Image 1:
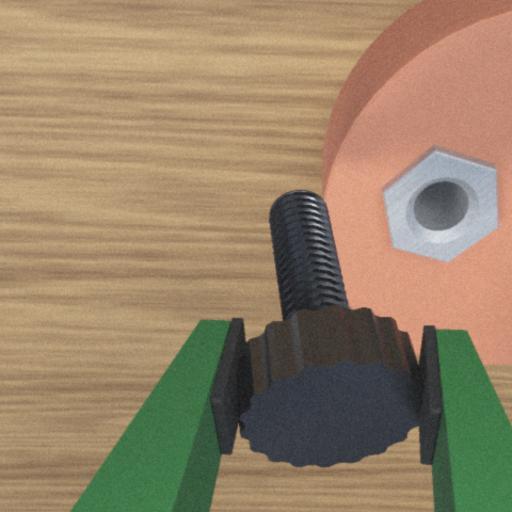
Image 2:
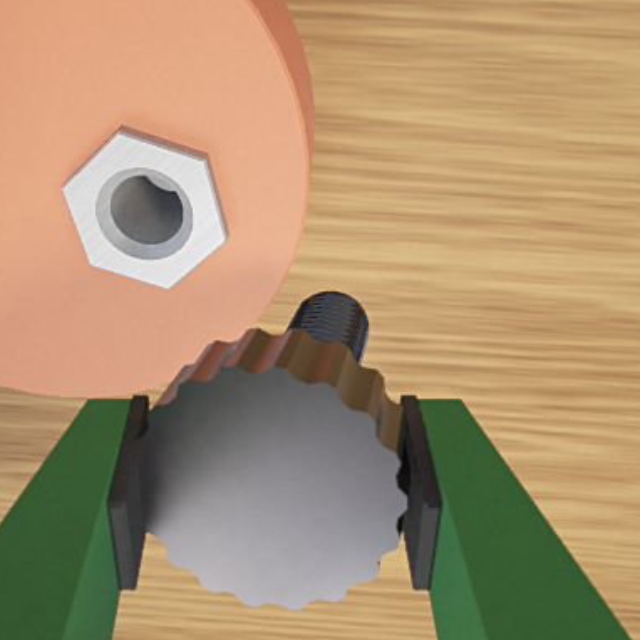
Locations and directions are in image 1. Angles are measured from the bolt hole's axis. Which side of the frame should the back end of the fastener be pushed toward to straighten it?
Left

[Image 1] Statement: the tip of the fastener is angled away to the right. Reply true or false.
false

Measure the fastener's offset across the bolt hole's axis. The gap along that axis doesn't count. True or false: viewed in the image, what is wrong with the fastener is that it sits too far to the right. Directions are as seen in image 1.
False

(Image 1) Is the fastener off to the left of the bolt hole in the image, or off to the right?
It's off to the left.

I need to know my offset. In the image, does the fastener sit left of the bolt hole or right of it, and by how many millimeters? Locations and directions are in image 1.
Left of it, 30 mm

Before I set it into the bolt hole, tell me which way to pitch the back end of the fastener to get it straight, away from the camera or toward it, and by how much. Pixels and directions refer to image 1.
Toward the camera by 10°

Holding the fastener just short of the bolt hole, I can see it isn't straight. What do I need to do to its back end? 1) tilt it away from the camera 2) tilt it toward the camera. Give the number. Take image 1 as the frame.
2

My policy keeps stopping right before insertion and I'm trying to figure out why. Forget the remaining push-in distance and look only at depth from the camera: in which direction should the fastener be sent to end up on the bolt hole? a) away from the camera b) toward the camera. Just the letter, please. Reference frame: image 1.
a

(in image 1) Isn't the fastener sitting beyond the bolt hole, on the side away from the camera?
No

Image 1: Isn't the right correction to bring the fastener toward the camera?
No
